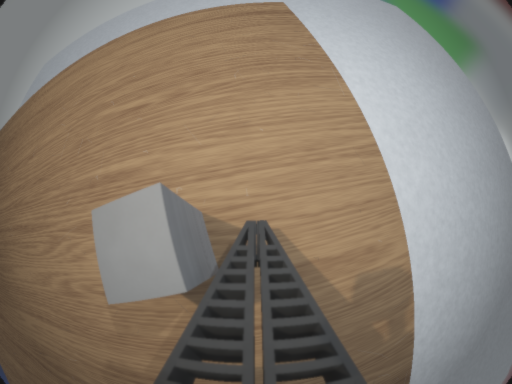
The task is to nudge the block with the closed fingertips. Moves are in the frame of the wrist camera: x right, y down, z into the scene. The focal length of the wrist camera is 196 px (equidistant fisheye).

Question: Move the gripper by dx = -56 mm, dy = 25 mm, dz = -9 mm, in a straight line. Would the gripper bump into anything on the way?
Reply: Yes

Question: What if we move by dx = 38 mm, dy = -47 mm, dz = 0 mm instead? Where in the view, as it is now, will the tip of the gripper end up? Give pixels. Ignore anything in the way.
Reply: [313, 152]

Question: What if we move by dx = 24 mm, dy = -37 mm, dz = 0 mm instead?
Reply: [293, 166]

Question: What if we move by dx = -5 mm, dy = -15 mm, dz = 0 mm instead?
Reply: [249, 200]

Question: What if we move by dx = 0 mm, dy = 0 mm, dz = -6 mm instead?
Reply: [256, 226]
